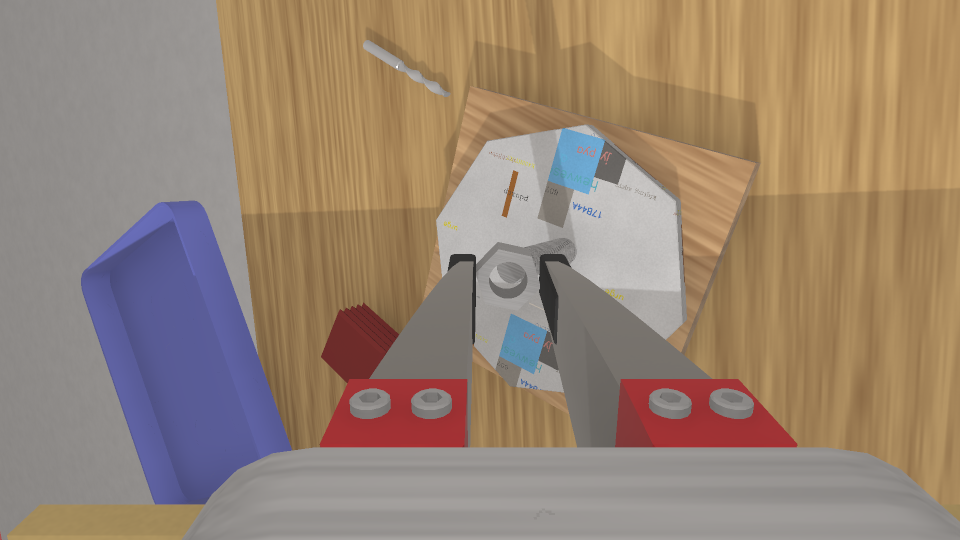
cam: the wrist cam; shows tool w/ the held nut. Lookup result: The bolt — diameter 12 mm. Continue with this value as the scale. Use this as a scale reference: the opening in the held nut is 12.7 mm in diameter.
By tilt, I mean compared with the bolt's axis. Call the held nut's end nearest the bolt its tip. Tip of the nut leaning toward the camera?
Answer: No
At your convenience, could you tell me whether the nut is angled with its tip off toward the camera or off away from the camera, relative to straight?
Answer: Away
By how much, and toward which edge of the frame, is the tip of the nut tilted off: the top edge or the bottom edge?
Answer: 17° toward the top edge
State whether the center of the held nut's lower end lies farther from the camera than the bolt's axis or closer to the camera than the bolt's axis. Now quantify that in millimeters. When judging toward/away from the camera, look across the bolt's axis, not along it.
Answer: 1.9 mm closer
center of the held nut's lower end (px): (506, 271)
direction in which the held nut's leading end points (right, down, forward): [0.00, -0.29, 0.96]
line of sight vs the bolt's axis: 31°
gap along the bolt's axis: 6.0 mm
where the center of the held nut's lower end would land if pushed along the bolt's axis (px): (515, 268)
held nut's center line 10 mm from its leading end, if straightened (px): (491, 276)
